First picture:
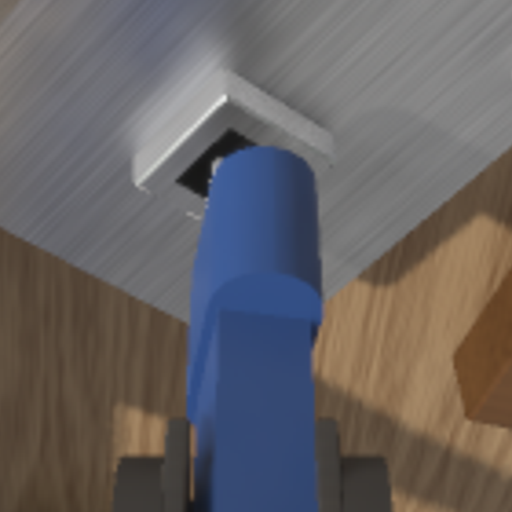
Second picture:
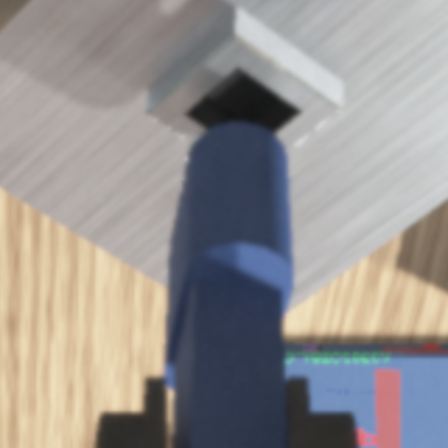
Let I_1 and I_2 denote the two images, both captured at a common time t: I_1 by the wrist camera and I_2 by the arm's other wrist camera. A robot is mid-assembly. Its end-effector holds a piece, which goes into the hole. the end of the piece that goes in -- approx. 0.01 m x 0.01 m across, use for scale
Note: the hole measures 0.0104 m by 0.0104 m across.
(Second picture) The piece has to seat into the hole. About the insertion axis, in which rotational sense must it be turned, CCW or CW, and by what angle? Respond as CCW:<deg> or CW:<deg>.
CW:30
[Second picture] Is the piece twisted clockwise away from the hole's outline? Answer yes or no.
No
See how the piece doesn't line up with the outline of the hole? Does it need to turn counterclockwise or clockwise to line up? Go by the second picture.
clockwise
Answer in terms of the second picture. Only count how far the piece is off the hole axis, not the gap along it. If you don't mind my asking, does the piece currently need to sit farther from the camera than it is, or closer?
closer
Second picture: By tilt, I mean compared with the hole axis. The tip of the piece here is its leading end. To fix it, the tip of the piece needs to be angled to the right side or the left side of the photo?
It needs to be angled to the right side.
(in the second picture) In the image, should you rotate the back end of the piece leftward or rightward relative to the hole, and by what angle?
Leftward, 3°
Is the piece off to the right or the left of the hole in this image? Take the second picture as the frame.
The left
